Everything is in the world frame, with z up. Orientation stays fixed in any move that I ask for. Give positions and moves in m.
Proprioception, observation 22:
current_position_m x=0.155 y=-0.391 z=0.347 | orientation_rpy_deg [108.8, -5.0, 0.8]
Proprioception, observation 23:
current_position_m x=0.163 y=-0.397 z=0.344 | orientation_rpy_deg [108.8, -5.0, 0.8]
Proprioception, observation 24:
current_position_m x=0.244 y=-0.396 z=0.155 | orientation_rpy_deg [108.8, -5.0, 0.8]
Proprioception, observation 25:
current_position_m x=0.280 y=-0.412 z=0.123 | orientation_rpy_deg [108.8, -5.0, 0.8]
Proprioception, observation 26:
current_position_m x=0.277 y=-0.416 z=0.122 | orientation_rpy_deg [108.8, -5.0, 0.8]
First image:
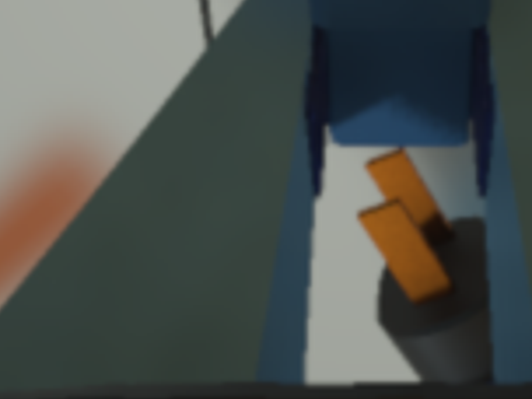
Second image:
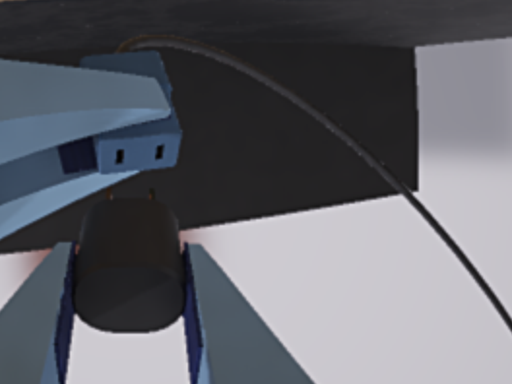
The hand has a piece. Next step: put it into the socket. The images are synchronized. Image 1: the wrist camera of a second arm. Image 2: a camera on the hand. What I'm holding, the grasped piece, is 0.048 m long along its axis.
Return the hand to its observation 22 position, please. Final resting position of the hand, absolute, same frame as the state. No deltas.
x=0.155 y=-0.391 z=0.347
